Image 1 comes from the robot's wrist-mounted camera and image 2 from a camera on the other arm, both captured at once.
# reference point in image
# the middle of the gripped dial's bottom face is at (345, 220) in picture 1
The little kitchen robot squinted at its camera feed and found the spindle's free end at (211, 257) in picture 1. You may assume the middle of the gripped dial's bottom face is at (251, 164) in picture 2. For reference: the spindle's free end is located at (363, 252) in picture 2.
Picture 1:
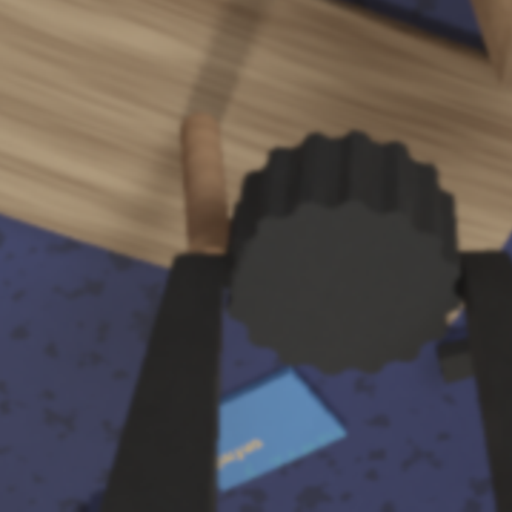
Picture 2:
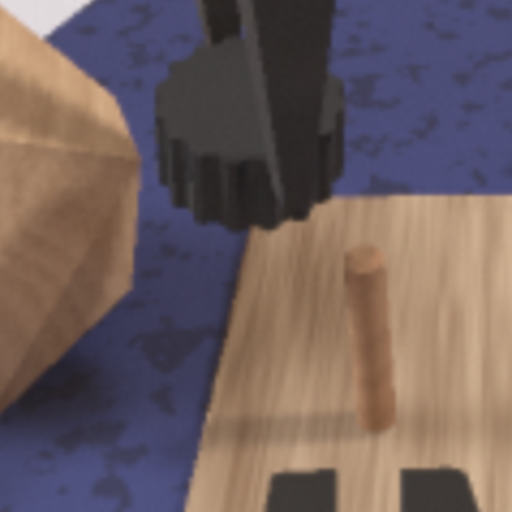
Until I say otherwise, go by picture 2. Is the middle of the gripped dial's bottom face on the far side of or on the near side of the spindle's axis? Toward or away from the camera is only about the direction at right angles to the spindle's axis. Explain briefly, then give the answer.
Picture 2: leading end at (251, 164), spindle at (363, 252)
Picture 1: leading end at (345, 220), spindle at (211, 257)
Let g be the gap along the axis, d the offset away from picture 2's camera, and s the offset to the right in picture 2
s ≈ -17.4 mm
In picture 2 it looks 16.2 mm out along the axis: 0.79 g + 0.61 d + 0.03 s = 16.2
In picture 1 it looks 19.3 mm across the axis (right is positive): 0.96 d - 0.29 s = 19.3
Solving: g = 9.7 mm, d = 14.8 mm
Answer: Far side
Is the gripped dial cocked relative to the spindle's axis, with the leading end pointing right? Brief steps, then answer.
Leading end at (251, 164)
10 mm back along its center line: (250, 120)
If it were straight, that would be at (245, 115)
The difference has a component of 4.6 px right
At about 5.97 px/mm, that's 4.6 / 5.97 = 0.8 mm
Its back end leans asin(0.8 / 10) = 5° that way, so its leading end points left
Answer: No
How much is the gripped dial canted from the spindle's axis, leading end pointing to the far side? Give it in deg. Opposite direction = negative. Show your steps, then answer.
If it were straight, the gripped dial would be seen about 56° from end-on
It's seen about 46° from end-on
Its back end leans 56 - 46 = 10° to the near side, so its leading end points to the far side
Answer: 10
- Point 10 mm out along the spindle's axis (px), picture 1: (215, 300)
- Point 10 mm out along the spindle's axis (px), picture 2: (359, 202)
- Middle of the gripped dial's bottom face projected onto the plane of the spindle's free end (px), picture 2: (256, 210)
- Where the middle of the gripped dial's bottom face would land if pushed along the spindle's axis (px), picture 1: (335, 182)
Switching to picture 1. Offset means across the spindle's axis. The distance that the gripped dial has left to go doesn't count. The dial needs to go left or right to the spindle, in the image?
Left
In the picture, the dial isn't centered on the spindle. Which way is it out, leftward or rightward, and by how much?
Rightward, 20.3 mm
